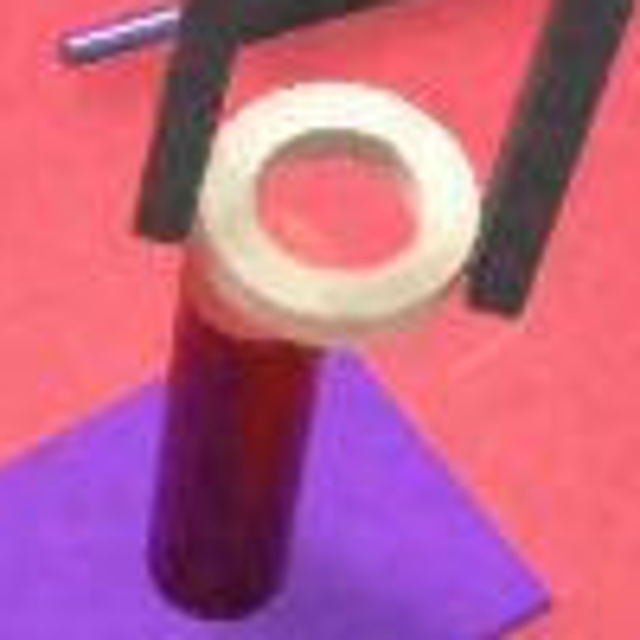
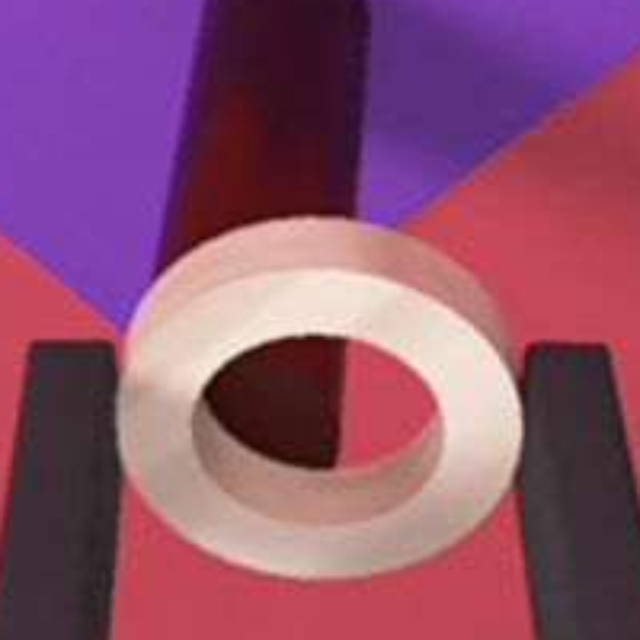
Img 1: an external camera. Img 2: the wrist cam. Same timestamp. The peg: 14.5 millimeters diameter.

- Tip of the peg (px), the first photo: (259, 273)
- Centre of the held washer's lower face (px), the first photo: (332, 231)
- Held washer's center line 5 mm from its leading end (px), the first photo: (338, 201)
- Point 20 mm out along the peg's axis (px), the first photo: (277, 151)
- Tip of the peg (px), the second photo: (232, 436)
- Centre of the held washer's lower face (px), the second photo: (321, 378)
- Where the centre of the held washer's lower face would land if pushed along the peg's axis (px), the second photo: (322, 374)
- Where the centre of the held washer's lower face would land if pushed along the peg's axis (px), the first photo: (332, 233)

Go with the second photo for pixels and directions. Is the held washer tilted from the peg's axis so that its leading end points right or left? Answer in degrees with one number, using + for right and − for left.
-1

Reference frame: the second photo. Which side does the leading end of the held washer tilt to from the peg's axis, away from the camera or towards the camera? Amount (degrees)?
0 degrees

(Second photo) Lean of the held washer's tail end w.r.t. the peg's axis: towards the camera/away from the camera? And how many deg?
0 degrees

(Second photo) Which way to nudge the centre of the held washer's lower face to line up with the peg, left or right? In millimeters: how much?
Left, 5 mm

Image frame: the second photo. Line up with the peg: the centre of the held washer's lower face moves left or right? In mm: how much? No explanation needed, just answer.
Left, 5 mm

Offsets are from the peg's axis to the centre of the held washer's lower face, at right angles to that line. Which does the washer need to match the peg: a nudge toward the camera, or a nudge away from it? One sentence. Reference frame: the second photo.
It needs a nudge away from the camera.

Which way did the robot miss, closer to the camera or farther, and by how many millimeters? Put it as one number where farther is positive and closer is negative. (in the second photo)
-6 mm

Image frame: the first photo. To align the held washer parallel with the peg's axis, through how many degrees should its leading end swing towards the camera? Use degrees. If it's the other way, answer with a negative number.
0
